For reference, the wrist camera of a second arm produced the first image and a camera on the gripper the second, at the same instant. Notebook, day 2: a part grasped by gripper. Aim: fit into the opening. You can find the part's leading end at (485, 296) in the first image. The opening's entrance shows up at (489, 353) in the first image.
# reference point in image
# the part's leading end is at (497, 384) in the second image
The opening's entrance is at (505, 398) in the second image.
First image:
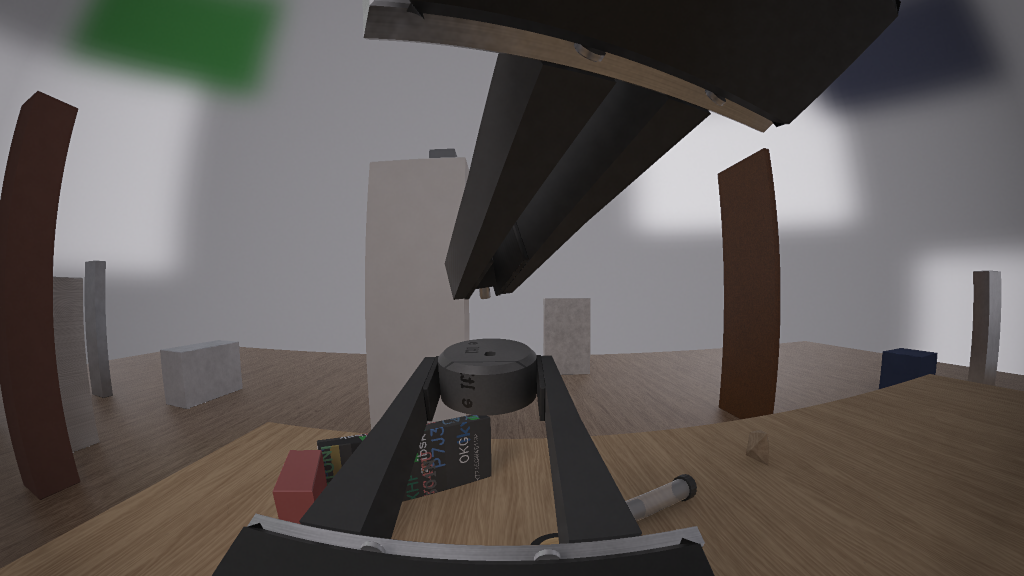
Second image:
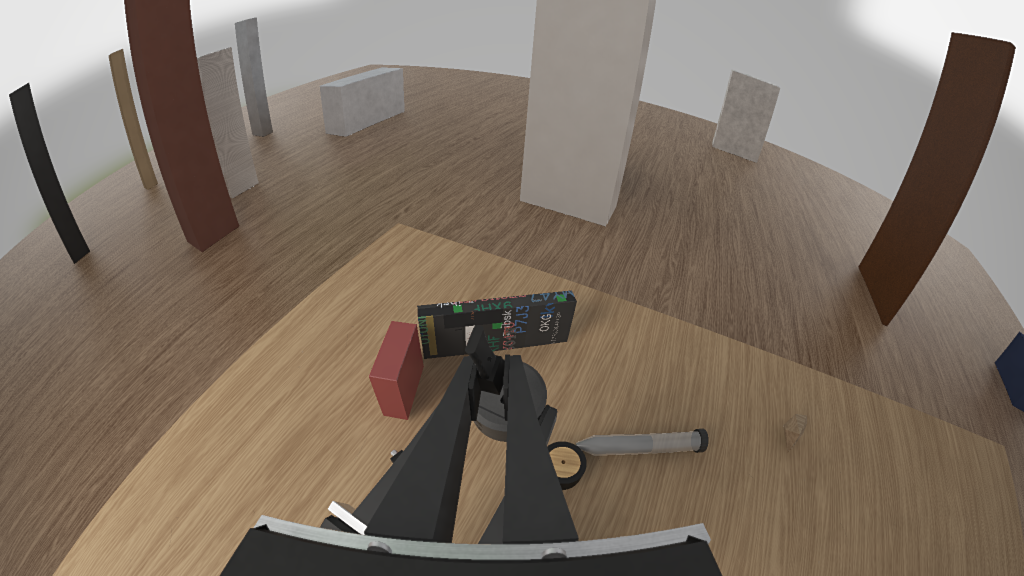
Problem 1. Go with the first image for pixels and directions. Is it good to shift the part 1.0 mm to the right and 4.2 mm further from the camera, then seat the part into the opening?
No. Swing the part's rear end 5° to the right and 7° further from the camera, pivoting on its tip. Twist it 9° clockwise, as seen from its rear end. Then make that move, and guide it straight in.

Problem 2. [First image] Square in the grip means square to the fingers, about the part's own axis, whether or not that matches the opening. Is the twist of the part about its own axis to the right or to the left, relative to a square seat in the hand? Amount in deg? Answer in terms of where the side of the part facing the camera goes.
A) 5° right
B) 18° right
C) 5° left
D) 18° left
D
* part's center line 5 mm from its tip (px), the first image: (483, 283)
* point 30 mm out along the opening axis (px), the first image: (487, 277)
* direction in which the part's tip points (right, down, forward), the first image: [0.11, 0.95, 0.28]
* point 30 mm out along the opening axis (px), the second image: (502, 369)
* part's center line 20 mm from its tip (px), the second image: (487, 364)
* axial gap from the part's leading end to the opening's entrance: 23.4 mm
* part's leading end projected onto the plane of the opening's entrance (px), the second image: (500, 405)
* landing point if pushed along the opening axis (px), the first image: (487, 357)
